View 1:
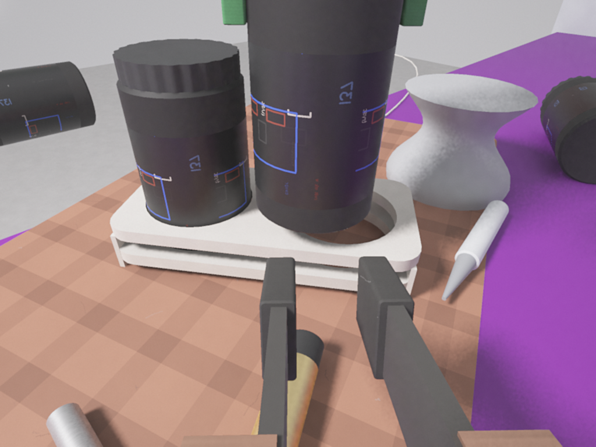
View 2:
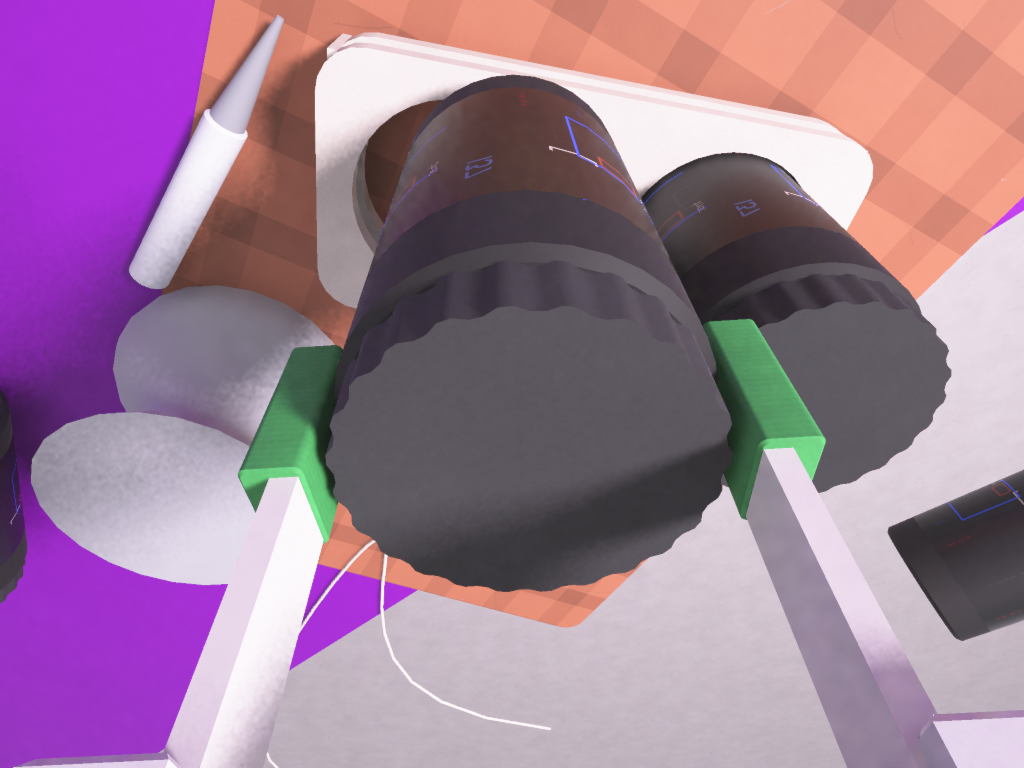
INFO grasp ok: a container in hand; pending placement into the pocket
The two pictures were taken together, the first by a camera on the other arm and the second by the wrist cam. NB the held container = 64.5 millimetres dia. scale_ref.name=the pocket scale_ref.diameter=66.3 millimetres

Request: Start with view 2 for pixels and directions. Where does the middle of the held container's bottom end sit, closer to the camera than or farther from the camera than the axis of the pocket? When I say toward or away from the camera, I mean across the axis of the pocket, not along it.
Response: Closer
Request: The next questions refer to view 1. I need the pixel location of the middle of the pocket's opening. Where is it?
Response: [341, 210]
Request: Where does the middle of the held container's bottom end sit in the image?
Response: [313, 201]
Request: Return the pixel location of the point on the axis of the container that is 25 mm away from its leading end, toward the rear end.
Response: [315, 161]
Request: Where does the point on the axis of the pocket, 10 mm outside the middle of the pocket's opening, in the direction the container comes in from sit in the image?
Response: [343, 196]
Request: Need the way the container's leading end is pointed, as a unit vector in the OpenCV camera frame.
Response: [-0.02, 0.81, 0.59]
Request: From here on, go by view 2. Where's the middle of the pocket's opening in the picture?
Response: [454, 206]
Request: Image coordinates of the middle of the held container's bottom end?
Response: [512, 189]
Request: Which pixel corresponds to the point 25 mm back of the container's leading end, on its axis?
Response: [514, 224]
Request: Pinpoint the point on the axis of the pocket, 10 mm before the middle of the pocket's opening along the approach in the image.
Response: [452, 219]
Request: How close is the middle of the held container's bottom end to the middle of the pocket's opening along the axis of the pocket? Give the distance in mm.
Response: 13 mm
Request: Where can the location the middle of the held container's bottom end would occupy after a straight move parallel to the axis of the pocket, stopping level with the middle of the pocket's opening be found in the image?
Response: [511, 174]
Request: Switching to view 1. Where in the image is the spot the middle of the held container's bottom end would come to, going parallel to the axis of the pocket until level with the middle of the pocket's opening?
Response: [312, 220]
